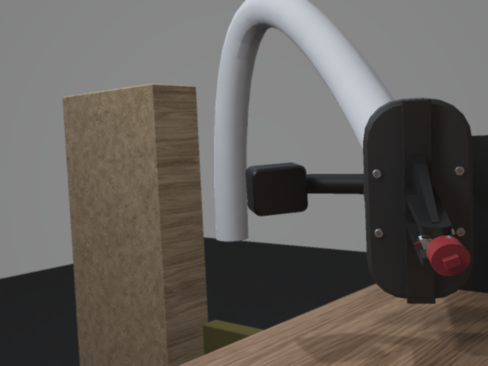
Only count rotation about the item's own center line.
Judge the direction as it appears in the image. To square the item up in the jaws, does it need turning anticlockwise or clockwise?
Clockwise
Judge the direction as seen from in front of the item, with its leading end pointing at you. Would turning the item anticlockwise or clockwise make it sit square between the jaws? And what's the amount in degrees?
19.7° clockwise
